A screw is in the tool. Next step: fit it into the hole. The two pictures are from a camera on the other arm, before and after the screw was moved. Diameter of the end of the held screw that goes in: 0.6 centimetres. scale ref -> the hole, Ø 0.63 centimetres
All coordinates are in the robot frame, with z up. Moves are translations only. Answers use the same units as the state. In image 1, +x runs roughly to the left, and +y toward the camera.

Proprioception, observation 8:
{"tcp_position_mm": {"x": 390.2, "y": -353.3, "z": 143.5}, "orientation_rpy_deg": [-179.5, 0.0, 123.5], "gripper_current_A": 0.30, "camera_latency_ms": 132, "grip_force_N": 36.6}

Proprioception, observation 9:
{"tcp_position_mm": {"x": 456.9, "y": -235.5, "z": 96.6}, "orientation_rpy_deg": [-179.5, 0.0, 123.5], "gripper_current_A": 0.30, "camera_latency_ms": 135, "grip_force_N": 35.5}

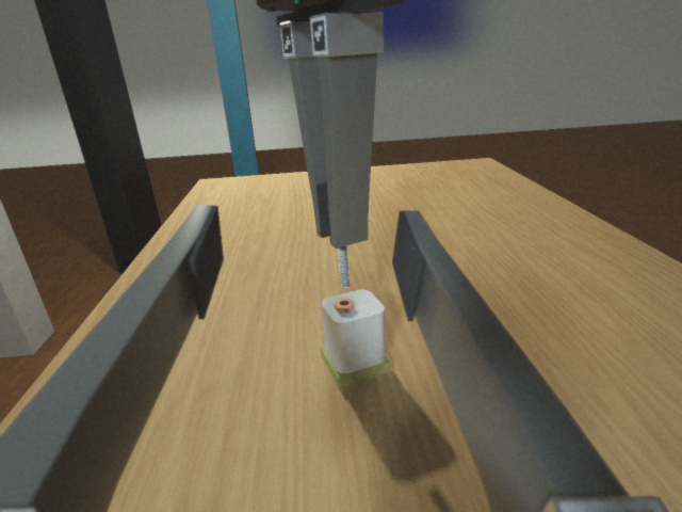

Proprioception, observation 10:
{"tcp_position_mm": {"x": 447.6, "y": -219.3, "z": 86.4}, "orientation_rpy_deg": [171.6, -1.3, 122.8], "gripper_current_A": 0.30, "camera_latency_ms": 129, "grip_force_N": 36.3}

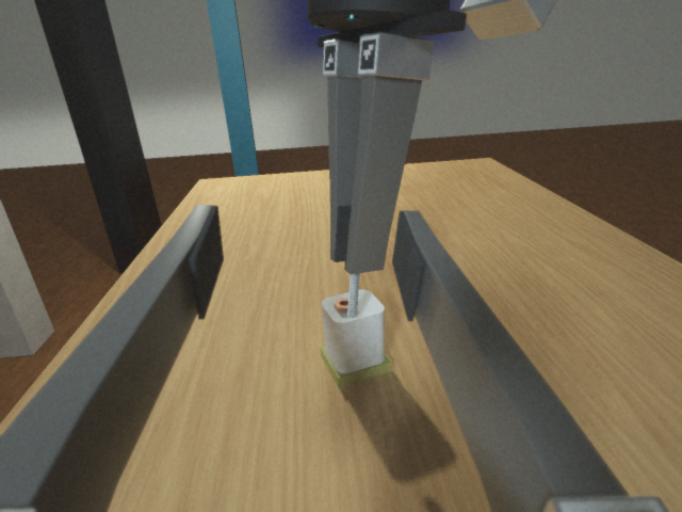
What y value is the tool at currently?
-219.3 mm

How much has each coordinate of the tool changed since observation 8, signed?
{"x": 57.4, "y": 134.0, "z": -57.1}
